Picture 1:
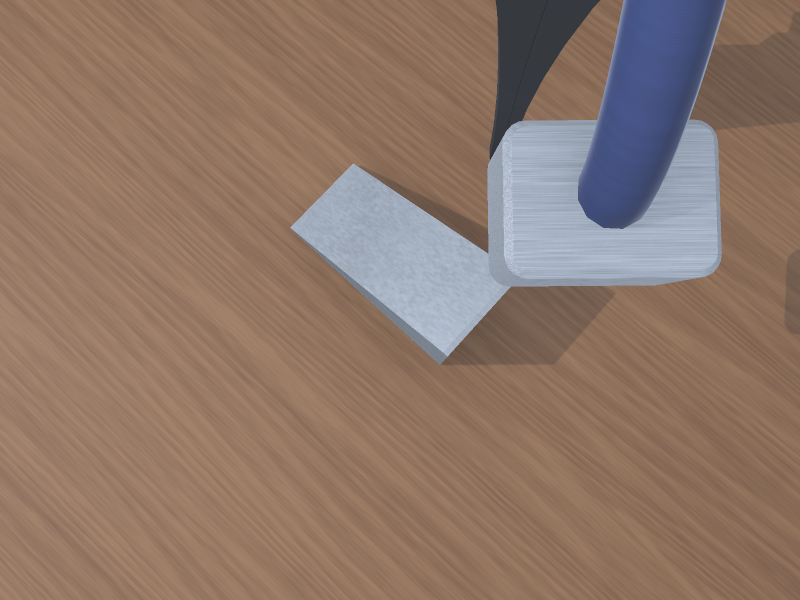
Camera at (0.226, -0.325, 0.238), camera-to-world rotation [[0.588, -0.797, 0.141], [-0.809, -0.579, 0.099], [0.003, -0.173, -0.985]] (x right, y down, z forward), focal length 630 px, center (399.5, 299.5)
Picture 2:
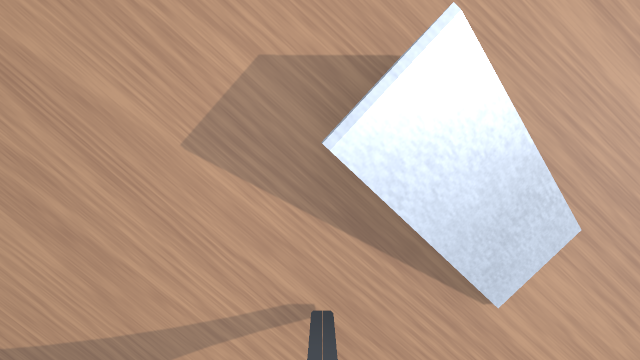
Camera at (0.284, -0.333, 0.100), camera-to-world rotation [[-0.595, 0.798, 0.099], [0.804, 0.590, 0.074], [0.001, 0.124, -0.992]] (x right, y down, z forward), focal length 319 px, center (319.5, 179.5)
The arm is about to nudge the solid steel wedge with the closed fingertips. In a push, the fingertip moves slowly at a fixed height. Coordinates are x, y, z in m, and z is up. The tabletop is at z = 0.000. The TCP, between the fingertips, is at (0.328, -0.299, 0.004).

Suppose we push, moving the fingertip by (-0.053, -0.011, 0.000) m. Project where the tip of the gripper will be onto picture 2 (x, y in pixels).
(396, 161)

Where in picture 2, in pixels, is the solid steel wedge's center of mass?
(440, 164)

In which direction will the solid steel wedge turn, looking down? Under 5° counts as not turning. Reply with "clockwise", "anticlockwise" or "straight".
clockwise

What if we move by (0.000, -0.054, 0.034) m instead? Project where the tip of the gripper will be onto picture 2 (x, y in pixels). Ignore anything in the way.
(104, 257)

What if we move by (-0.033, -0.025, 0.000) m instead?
(321, 185)

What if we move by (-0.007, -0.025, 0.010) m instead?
(265, 267)
